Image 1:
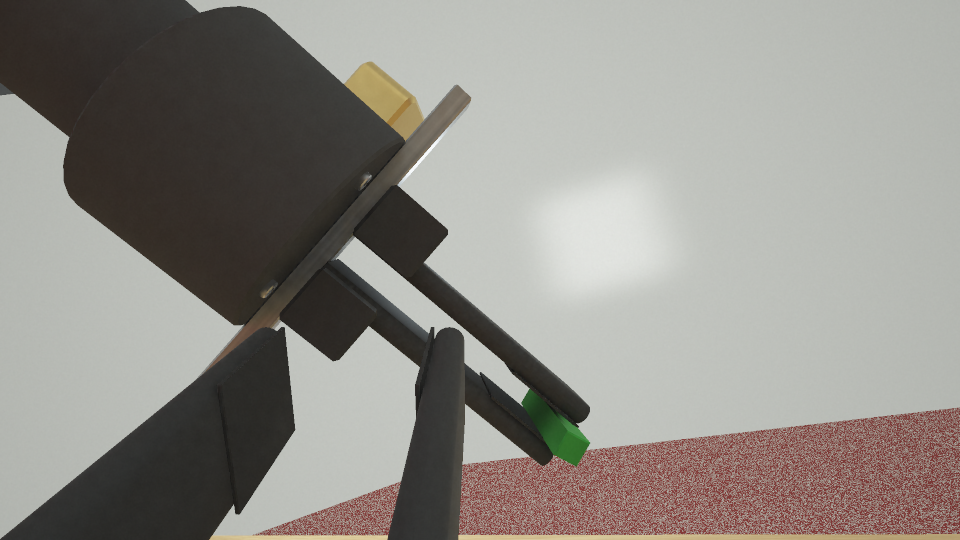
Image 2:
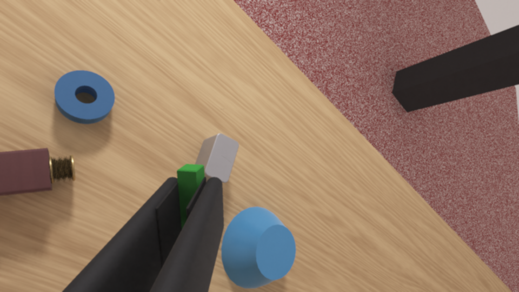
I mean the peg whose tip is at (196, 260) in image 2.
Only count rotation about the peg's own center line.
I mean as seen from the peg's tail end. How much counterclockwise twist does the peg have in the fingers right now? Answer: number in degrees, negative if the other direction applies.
-11

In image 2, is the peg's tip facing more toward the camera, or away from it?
away

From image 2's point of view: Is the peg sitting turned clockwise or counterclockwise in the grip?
clockwise
